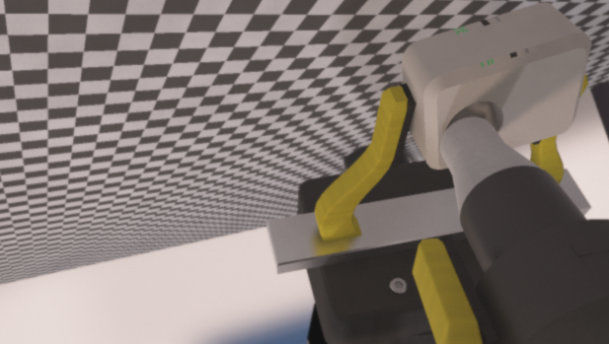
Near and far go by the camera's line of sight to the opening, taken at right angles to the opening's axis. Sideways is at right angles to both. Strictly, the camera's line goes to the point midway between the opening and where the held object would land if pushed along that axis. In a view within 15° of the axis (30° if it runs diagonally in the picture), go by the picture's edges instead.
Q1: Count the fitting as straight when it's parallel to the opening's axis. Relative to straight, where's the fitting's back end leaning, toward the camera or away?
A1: It's leaning toward the camera.

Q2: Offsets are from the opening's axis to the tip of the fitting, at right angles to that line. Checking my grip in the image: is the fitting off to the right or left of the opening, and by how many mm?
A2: Left, 2.8 mm

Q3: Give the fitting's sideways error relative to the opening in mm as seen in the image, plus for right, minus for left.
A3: -2.8 mm
